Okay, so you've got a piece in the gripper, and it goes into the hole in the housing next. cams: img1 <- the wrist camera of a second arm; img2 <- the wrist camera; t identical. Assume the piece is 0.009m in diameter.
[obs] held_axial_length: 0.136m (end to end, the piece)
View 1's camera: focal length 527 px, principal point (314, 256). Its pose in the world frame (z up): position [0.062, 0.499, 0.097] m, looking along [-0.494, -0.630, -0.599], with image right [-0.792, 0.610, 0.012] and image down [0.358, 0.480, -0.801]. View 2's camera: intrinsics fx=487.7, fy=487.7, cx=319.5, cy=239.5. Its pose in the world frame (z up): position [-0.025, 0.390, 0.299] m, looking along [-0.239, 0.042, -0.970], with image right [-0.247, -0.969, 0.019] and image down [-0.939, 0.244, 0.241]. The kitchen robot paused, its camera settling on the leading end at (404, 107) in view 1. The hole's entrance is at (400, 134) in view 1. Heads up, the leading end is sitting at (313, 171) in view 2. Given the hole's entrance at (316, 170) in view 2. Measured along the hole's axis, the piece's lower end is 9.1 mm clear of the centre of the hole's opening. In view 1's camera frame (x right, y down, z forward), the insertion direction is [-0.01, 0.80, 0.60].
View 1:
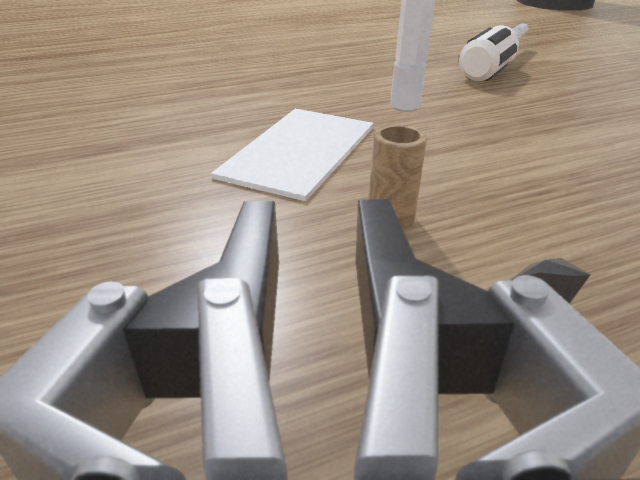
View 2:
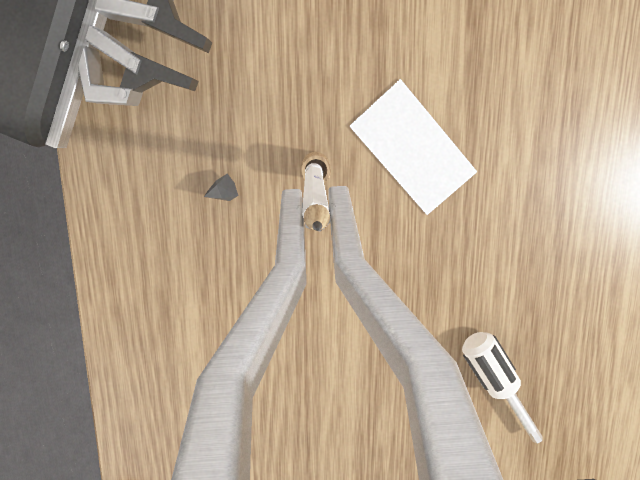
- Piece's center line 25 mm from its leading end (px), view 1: (416, 17)
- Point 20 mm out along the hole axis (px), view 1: (407, 69)
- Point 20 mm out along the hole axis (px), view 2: (316, 174)
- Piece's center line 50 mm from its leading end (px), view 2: (314, 184)
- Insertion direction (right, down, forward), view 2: [-0.02, -0.24, 0.97]
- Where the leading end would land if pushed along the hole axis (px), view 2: (313, 169)
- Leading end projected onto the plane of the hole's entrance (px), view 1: (401, 136)

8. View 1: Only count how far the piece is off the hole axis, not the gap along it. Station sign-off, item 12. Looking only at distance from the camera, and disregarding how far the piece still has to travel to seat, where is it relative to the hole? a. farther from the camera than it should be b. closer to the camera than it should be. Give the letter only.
b

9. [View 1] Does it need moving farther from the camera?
Yes.
